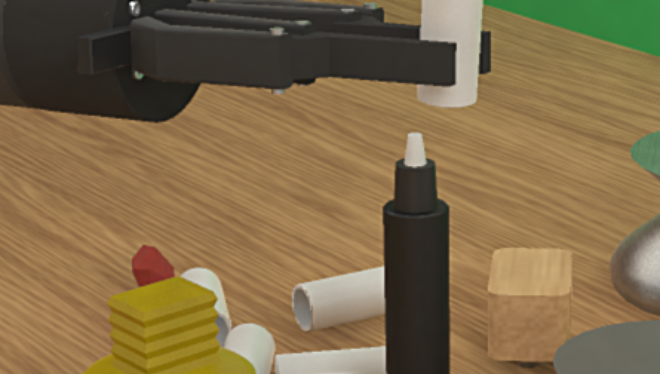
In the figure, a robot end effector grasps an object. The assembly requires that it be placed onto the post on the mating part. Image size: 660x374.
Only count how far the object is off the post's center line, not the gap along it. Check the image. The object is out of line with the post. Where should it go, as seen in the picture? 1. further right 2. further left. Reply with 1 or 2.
2
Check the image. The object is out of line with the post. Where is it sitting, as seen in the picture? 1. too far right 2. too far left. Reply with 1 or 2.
1
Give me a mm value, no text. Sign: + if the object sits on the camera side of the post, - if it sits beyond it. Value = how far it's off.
-9
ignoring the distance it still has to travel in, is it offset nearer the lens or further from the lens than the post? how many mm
further from the lens, 9 mm
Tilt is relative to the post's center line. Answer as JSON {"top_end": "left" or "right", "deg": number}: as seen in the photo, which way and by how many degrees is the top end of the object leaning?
{"top_end": "right", "deg": 4}
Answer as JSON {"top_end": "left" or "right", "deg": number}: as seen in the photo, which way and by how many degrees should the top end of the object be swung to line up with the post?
{"top_end": "left", "deg": 4}
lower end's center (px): (446, 99)
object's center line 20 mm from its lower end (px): (450, 37)
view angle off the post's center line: 73 degrees
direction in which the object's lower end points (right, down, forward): [-0.04, 0.91, 0.40]
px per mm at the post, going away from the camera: 0.9
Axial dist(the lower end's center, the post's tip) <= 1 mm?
no
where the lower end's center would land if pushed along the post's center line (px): (446, 126)
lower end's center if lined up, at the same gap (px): (414, 107)
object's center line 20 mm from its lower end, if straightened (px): (446, 37)
